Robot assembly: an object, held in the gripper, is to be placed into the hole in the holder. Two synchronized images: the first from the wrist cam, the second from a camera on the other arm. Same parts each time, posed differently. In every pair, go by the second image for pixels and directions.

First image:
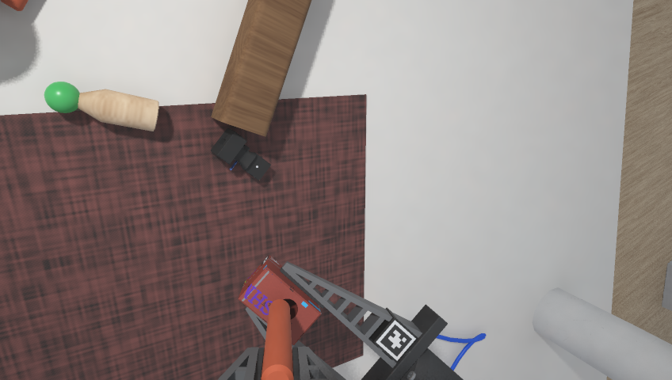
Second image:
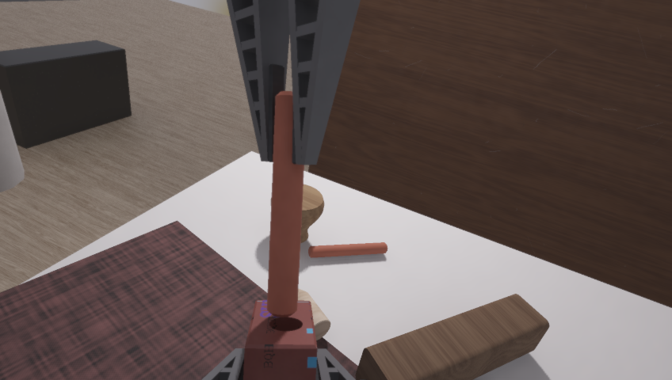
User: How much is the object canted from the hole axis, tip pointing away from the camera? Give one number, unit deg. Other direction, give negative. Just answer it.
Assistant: 0
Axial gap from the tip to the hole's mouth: 2.2 mm

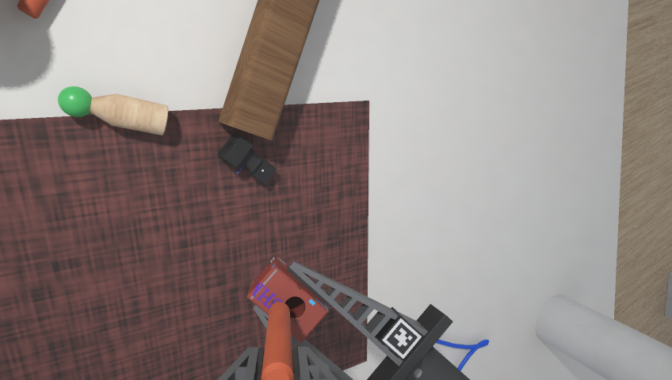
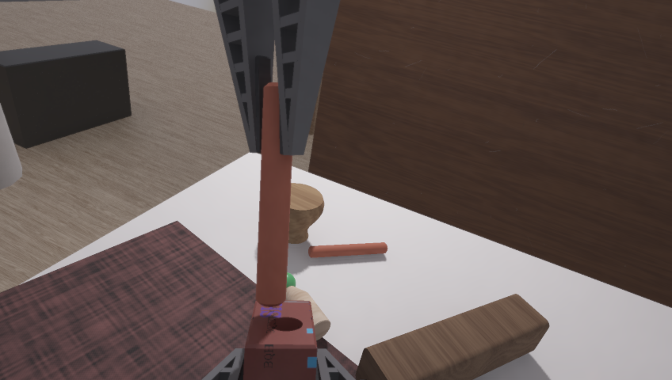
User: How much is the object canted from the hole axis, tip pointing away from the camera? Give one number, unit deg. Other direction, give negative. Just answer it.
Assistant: 0
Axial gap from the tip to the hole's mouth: 4.9 mm

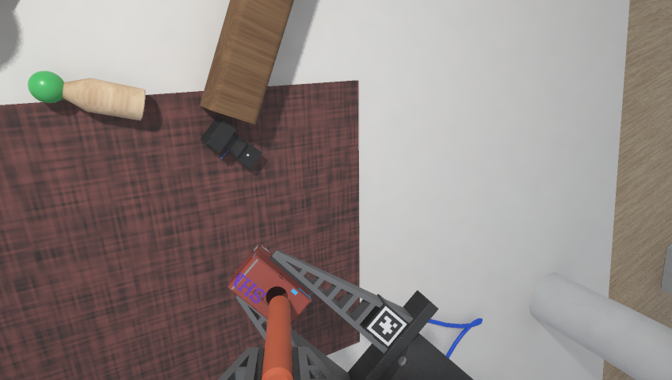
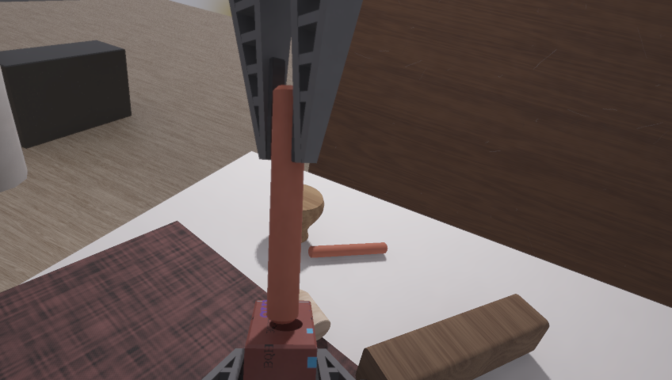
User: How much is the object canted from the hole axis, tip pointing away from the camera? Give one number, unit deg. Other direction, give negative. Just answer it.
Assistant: 0
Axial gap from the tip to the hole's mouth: 2.9 mm

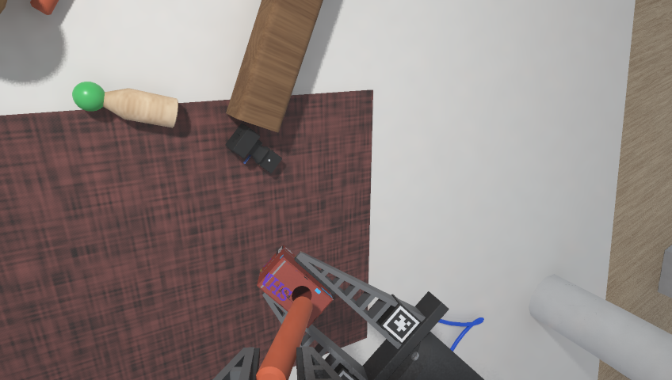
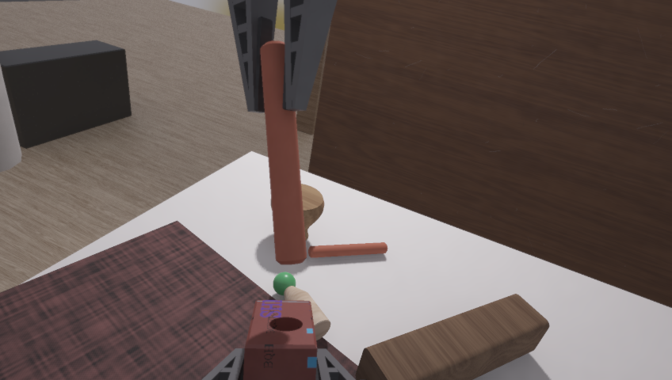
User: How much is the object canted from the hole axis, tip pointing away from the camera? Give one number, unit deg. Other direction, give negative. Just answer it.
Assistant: -8
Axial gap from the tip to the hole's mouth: 19.7 mm

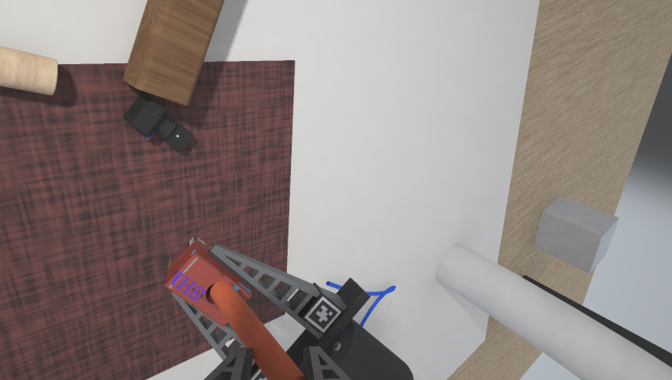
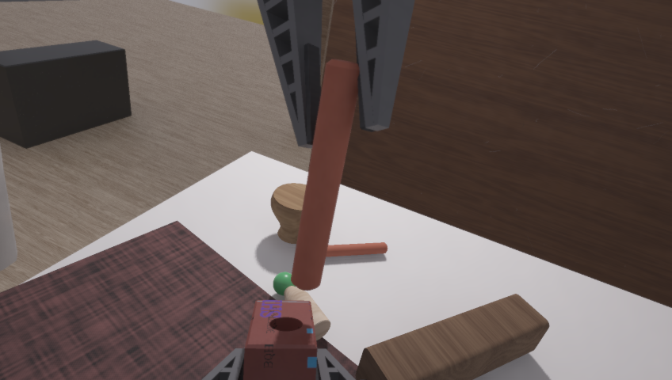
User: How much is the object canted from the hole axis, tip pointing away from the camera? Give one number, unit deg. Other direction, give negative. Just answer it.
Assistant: 17
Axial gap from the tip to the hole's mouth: 11.9 mm
